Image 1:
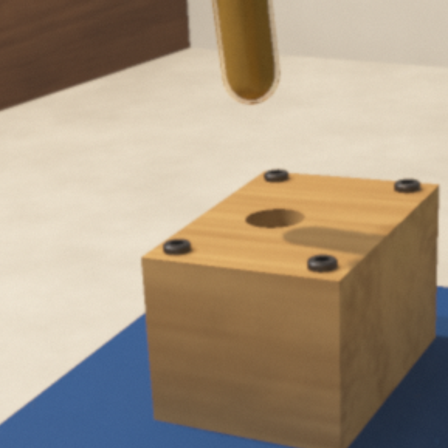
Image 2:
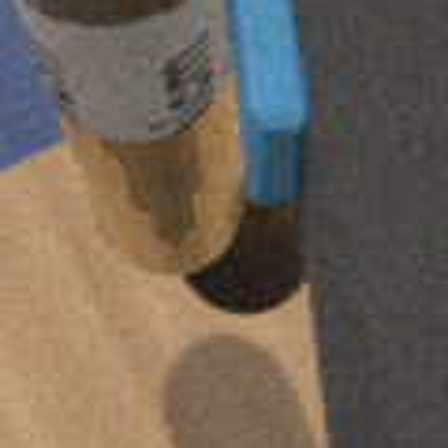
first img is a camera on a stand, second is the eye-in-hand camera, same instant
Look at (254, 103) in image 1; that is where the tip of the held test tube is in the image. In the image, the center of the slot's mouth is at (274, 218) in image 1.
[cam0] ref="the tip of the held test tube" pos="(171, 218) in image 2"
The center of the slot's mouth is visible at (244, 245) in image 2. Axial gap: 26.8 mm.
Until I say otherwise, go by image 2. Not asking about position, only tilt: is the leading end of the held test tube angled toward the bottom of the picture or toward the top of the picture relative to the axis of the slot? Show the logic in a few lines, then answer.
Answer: Leading end at (171, 218)
30 mm back along its center line: (144, 97)
If it were straight, that would be at (176, 115)
The difference has a component of 18.8 px toward the top of the picture
At about 15.04 px/mm, that's 18.8 / 15.04 = 1.3 mm
Its rear end leans asin(1.3 / 30) = 2° that way, so its leading end points toward the bottom of the picture
=> Down
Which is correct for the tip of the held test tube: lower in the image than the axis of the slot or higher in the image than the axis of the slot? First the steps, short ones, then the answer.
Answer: Leading end at (171, 218), slot at (244, 245)
Gap along the axis ≈ 26.8 mm
Pushed straight in, it lands at (168, 283)
Its miss has a component of 37.9 px toward the bottom of the picture
Scale that way ≈ 10.93 px/mm
Offset = 37.9 / 10.93 = 3.5 mm
=> Lower
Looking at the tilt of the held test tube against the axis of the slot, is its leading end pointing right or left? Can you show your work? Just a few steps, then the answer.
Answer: Leading end at (171, 218)
30 mm back along its center line: (144, 97)
If it were straight, that would be at (176, 115)
The difference has a component of 31.7 px left
At about 15.58 px/mm, that's 31.7 / 15.58 = 2.0 mm
Its rear end leans asin(2.0 / 30) = 4° that way, so its leading end points right
=> Right
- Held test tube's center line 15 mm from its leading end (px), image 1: (245, 27)
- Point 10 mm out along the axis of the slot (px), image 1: (273, 173)
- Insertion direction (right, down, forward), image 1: [0.09, 0.90, 0.43]
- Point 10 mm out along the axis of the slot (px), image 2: (249, 221)
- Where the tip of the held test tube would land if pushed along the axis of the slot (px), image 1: (259, 230)
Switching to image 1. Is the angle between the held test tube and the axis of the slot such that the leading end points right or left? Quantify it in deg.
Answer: Right, 5°
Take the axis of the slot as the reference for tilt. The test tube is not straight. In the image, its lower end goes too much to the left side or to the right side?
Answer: right
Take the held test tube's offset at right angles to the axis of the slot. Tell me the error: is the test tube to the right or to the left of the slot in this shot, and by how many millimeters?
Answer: To the left, 3.4 millimeters
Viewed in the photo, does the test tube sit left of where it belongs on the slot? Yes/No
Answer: Yes
